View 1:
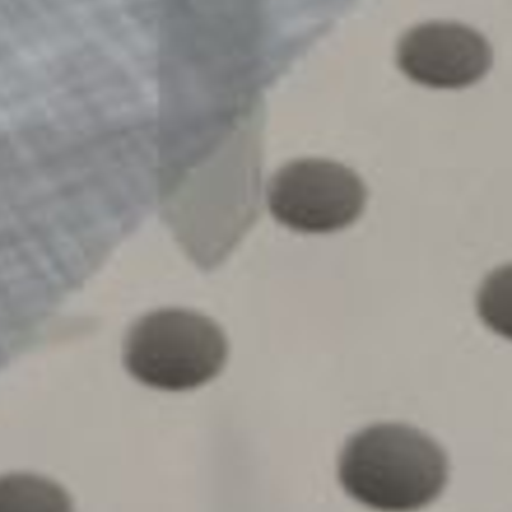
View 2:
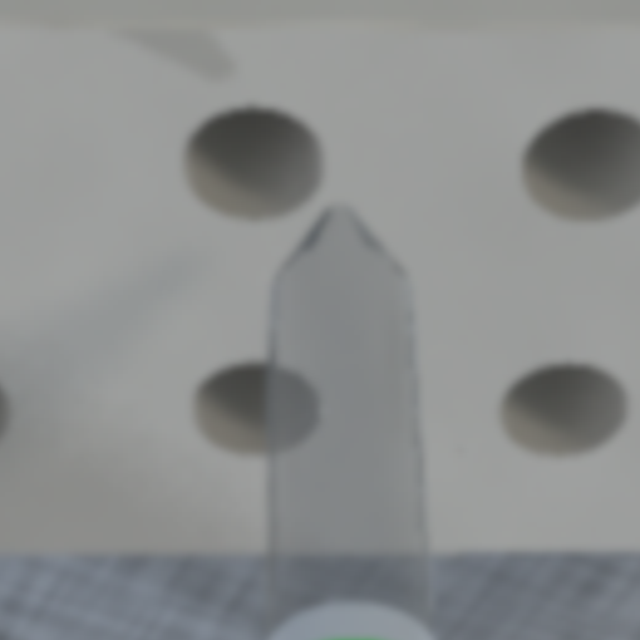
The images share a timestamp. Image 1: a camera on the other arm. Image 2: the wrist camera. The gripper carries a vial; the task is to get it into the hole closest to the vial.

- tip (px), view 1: [207, 262]
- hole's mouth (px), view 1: [174, 348]
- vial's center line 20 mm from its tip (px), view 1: [210, 135]
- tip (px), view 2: [339, 217]
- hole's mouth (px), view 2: [253, 164]
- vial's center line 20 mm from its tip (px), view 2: [343, 388]
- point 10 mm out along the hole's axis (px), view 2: [252, 241]
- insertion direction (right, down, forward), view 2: [-0.02, -0.64, 0.77]
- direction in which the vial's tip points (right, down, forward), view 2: [-0.02, -0.64, 0.77]
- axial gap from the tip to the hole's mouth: 0.0075 m
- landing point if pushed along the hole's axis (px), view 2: [338, 161]
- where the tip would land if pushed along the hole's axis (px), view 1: [206, 307]
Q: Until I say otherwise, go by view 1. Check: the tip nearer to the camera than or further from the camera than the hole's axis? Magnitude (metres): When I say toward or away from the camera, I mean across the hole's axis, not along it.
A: 0.0060 m further
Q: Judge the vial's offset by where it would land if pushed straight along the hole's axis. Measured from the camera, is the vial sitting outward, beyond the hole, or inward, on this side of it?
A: Outward
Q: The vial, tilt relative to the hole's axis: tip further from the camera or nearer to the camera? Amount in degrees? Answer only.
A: 0 degrees
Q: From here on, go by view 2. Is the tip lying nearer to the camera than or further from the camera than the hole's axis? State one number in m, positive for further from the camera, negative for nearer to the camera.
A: -0.0004
